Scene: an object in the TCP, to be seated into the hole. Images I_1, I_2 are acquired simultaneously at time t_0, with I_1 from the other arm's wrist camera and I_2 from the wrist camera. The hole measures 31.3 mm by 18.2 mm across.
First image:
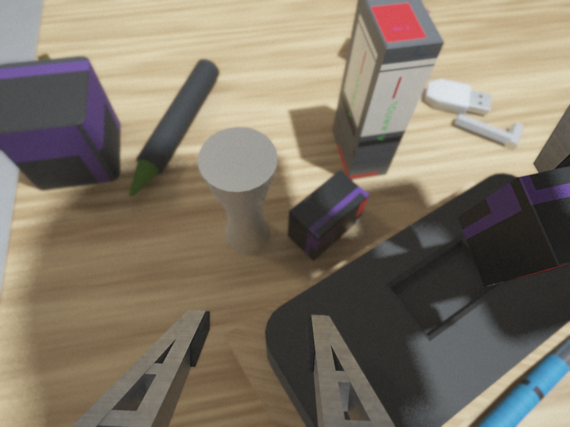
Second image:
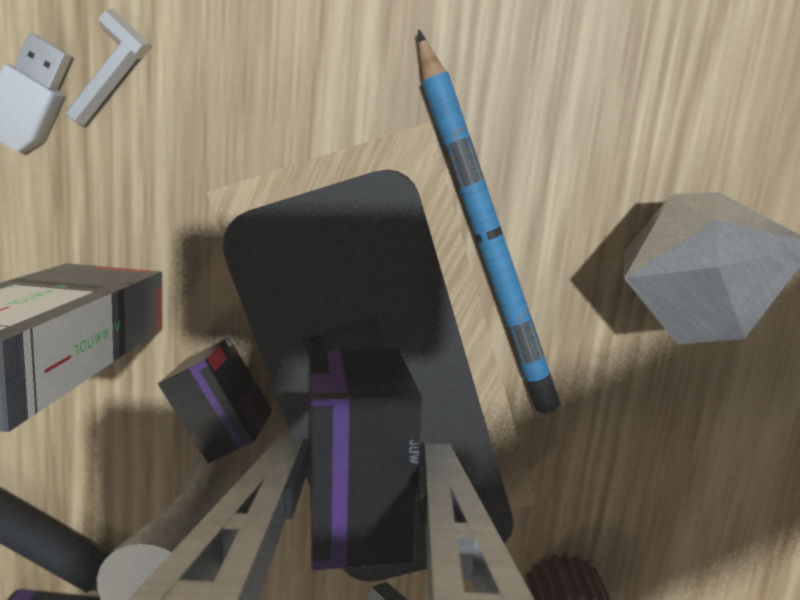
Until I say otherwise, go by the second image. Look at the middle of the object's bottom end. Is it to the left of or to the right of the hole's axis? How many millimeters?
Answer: 0 mm

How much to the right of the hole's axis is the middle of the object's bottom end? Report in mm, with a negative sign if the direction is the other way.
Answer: 0

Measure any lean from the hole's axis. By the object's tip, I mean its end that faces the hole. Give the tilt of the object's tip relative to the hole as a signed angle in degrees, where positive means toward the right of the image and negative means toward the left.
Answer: -10°

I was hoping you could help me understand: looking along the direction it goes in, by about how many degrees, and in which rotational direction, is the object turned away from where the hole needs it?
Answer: 19° clockwise

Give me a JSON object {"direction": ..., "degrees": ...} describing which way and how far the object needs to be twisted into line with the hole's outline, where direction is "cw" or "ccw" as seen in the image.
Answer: {"direction": "ccw", "degrees": 19}

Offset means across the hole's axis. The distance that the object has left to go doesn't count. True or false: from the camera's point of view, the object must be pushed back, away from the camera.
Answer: True

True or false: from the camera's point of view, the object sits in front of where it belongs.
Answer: True
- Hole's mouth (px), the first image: (447, 283)
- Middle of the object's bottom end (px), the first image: (527, 237)
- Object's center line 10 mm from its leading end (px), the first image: (555, 226)
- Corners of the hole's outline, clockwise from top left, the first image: (391, 285), (462, 238), (502, 281), (429, 335)
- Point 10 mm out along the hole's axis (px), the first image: (459, 273)
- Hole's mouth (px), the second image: (359, 384)
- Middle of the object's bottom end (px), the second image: (353, 420)
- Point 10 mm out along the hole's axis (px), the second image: (356, 399)
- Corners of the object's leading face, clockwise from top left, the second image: (310, 349), (398, 348), (393, 485), (309, 489)
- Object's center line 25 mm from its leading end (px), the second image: (365, 485)
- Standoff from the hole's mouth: 35 mm
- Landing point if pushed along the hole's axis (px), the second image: (365, 362)
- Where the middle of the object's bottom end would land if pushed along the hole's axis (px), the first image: (467, 284)

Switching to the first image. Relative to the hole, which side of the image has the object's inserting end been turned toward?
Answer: Left

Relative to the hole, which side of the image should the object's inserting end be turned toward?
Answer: Right

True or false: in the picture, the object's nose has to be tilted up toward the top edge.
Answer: False
